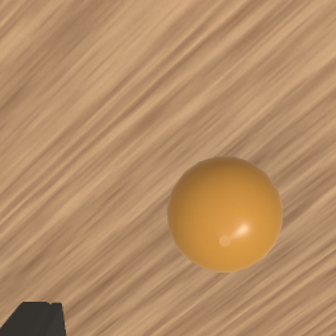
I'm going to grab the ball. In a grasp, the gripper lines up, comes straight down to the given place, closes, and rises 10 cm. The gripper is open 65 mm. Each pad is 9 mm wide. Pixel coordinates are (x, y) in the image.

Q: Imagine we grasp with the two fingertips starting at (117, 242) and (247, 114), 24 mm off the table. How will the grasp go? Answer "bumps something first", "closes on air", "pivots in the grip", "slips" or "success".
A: slips
